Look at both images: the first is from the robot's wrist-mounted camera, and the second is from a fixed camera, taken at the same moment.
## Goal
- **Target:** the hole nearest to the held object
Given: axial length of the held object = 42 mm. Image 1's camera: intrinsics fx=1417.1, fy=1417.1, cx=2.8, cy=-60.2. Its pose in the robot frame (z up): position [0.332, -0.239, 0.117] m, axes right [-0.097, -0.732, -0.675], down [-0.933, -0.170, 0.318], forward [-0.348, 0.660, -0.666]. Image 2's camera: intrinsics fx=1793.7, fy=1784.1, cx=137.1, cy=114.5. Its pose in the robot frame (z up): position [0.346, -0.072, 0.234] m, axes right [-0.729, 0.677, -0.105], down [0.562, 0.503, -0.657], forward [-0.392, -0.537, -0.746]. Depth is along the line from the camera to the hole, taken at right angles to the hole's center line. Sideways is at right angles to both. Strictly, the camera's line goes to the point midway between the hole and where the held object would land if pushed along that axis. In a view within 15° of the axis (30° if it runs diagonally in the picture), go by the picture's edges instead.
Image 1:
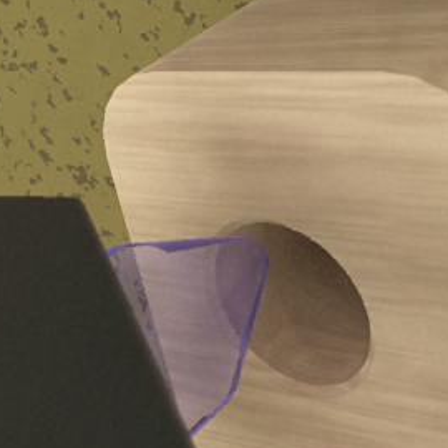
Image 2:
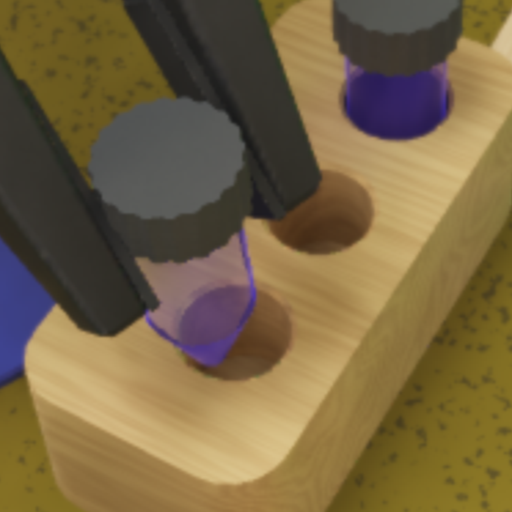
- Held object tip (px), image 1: [250, 255]
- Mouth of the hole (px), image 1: [284, 309]
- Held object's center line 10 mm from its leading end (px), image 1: [184, 310]
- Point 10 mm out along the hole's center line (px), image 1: [218, 368]
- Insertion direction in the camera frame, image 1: [0.67, -0.32, 0.67]
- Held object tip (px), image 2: [211, 354]
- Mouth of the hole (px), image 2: [234, 328]
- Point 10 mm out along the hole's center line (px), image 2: [229, 286]
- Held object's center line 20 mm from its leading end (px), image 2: [191, 267]
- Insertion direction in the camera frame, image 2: [0.10, 0.66, 0.75]
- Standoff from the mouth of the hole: 2.2 mm
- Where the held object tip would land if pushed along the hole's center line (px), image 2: [212, 363]
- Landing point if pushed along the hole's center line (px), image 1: [264, 243]
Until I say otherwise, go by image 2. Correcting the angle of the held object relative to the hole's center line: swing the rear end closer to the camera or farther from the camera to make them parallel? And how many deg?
0.1° closer
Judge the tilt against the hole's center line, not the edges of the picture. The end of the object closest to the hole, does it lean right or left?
It leans right.
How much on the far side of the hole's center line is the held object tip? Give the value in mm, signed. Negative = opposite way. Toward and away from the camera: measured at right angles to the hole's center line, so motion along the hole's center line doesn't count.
-5.2
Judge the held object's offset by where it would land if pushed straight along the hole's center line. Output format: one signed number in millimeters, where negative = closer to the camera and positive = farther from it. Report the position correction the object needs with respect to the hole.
5.2
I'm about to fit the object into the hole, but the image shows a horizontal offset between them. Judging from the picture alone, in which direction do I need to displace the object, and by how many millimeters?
Right, 3.5 mm.
